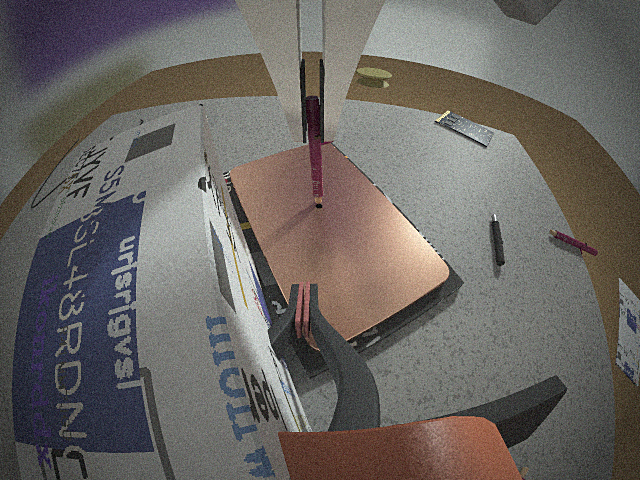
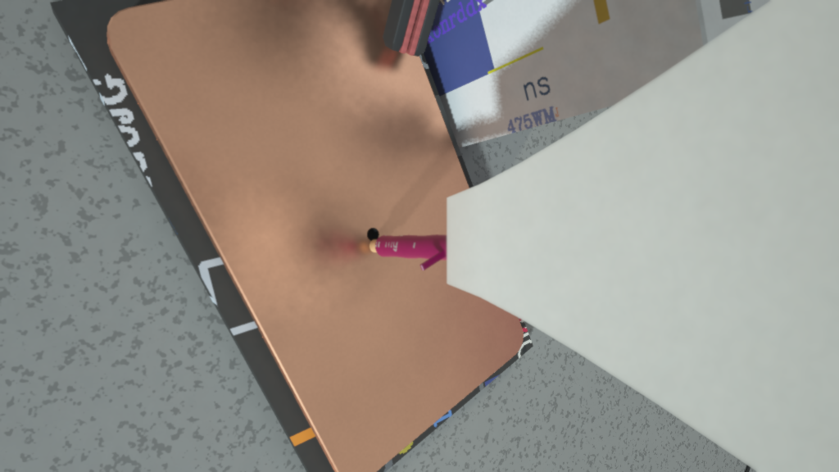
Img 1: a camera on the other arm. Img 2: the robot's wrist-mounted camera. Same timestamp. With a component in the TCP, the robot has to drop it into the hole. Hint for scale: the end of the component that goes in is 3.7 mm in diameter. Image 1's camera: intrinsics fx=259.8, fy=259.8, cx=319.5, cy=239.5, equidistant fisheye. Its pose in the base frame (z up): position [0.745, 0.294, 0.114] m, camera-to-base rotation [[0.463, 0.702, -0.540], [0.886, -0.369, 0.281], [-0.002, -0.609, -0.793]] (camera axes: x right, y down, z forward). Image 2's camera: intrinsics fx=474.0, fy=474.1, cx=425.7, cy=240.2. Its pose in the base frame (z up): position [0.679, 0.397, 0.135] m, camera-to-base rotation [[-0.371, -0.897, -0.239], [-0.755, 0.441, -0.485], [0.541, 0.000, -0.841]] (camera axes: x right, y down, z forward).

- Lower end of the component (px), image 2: [374, 245]
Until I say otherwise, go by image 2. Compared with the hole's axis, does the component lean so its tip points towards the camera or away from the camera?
Towards
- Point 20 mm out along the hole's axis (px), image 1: [318, 178]
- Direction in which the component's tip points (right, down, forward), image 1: [0.04, 0.61, 0.79]
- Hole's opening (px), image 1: [319, 206]
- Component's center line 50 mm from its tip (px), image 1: [313, 120]
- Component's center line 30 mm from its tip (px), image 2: [436, 247]
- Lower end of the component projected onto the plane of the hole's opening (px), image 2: [373, 245]
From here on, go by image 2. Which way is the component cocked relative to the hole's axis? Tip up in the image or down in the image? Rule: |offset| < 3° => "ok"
ok
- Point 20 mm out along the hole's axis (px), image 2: [408, 233]
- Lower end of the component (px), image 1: [318, 201]
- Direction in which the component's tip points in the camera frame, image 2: [-0.57, 0.00, 0.82]
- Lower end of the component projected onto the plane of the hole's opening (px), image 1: [318, 202]
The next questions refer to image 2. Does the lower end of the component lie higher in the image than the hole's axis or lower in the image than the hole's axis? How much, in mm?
Lower, 3.3 mm
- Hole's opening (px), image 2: [373, 234]
